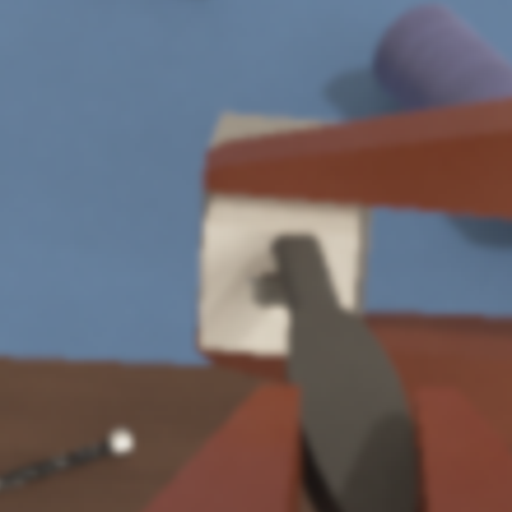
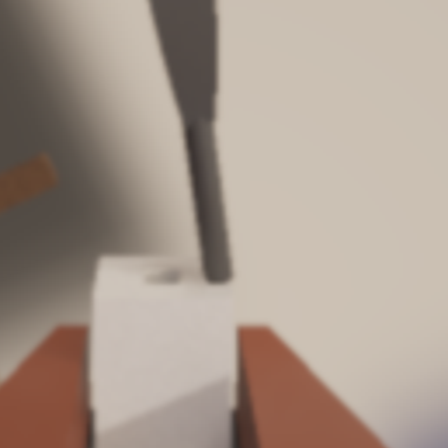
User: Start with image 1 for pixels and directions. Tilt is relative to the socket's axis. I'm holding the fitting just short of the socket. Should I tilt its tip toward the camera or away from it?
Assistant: Away from the camera.
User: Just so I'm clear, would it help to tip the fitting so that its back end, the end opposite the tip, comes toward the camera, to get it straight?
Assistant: Yes
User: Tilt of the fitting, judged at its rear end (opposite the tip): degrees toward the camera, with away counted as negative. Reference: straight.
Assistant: -8°
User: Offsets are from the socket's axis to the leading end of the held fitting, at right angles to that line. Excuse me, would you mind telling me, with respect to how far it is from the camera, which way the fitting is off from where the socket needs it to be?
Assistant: Too near the camera
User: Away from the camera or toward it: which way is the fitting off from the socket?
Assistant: toward
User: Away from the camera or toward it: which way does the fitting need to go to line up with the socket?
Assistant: away
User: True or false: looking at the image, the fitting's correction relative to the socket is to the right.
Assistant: False
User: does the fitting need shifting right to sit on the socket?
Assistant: no
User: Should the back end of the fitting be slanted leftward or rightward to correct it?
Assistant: It should be slanted leftward.
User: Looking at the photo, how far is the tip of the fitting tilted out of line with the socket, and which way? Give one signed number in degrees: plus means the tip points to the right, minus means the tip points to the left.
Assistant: -11°
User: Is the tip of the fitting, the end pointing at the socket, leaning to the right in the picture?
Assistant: No
